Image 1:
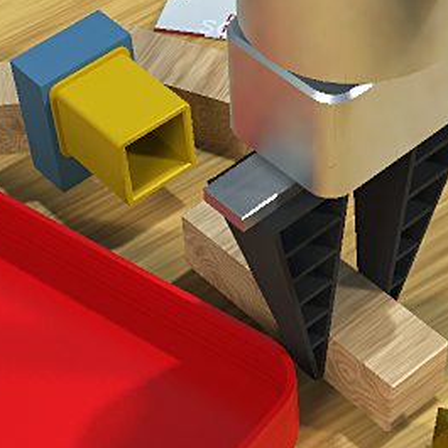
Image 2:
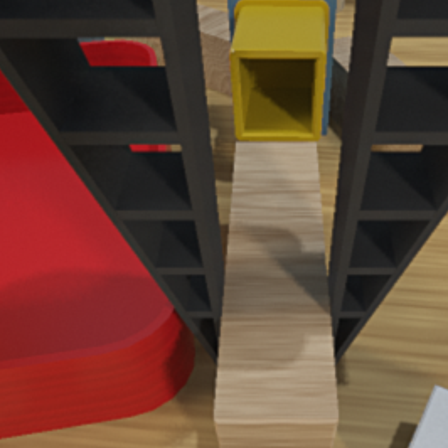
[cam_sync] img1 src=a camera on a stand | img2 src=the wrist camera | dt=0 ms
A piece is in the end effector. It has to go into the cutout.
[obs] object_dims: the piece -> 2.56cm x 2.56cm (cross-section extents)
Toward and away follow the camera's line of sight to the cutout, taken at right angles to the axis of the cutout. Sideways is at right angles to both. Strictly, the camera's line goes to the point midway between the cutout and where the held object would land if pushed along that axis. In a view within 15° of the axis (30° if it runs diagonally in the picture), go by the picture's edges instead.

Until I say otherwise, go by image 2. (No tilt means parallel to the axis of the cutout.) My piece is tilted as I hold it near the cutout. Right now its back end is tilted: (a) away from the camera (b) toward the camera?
a
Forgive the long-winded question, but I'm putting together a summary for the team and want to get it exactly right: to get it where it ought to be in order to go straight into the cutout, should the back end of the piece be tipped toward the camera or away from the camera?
Toward
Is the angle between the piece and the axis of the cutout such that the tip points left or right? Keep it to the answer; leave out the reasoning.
left
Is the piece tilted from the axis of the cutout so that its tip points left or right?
left
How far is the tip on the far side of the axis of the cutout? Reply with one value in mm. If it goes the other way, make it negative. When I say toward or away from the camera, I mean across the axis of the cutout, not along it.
13.1
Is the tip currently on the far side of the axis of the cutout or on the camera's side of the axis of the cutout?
far side
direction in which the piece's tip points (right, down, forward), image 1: [-0.62, -0.55, 0.56]
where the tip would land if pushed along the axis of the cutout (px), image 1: (163,180)
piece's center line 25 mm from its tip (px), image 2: (276,224)
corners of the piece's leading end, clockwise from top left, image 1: (181,214), (233,179), (235,224), (185,258)
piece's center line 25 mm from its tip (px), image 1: (257,258)
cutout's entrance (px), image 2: (277,99)
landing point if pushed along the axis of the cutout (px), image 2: (279,135)
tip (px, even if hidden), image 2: (276,176)
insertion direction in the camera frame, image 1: [-0.58, -0.55, 0.60]
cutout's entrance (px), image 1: (159,155)
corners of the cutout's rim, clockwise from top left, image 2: (238,59), (316,60), (312,134), (243,134)
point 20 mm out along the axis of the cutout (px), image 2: (275,128)
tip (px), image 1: (209,219)
